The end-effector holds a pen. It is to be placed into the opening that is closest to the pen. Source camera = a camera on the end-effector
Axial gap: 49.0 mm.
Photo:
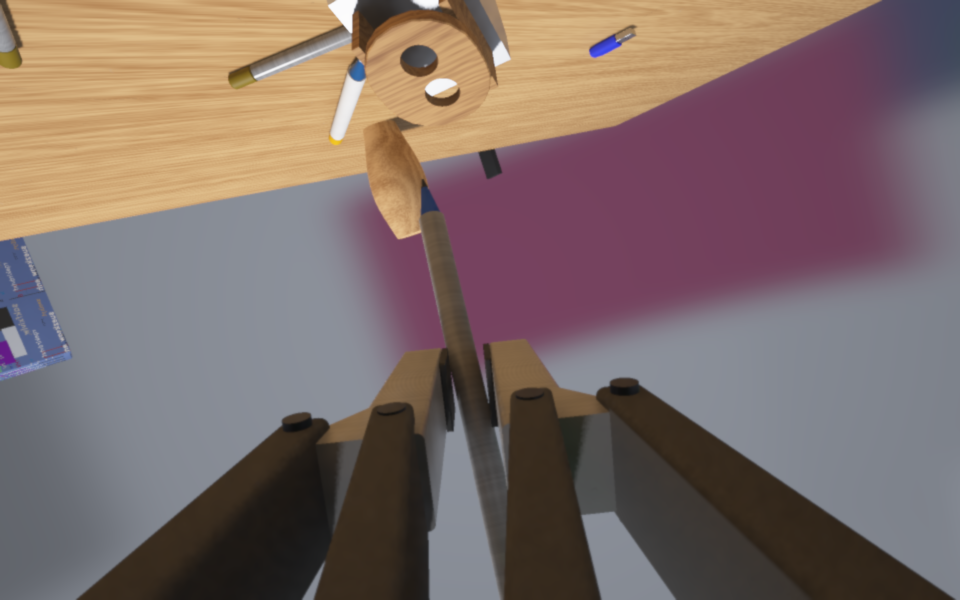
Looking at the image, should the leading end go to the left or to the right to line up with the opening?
right
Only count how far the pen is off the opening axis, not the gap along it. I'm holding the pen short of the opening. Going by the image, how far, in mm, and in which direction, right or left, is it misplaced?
1 mm, left
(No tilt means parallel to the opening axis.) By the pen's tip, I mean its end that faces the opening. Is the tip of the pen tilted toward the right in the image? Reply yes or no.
no
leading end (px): [422, 179]
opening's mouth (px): [419, 61]
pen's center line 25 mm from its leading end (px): [439, 252]
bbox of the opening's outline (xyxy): [399, 44, 438, 76]
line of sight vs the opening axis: 40°
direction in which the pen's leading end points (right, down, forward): [-0.22, -0.89, 0.39]
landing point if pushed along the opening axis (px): [414, 60]
